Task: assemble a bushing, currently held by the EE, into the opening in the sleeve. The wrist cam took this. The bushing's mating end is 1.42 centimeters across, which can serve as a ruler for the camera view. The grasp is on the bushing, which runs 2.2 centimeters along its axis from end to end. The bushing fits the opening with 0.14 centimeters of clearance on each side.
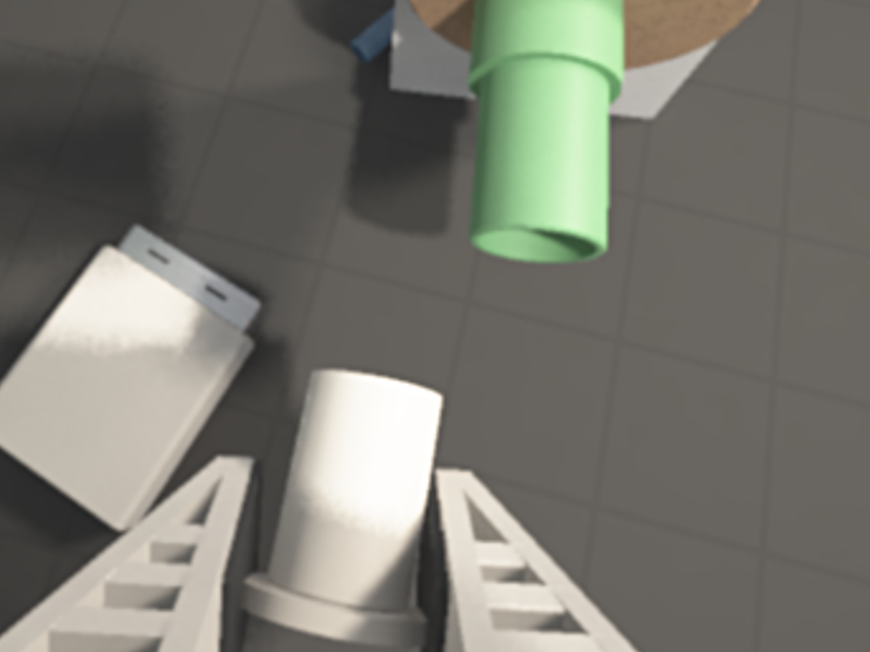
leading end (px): (376, 385)
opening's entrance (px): (536, 246)
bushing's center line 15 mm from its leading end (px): (347, 538)
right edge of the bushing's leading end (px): (440, 398)
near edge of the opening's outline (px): (542, 230)
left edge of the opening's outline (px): (477, 240)
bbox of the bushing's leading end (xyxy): [313, 370, 440, 400]
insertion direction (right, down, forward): [0.12, -0.92, 0.39]
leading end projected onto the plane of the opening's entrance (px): (400, 181)
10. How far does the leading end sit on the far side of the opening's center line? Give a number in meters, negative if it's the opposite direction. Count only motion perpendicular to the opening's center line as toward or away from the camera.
-0.0237
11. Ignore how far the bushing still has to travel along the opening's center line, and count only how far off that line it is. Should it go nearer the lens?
No
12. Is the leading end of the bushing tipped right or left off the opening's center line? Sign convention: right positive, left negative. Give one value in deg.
+4
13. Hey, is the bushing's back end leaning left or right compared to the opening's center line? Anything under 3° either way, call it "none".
left
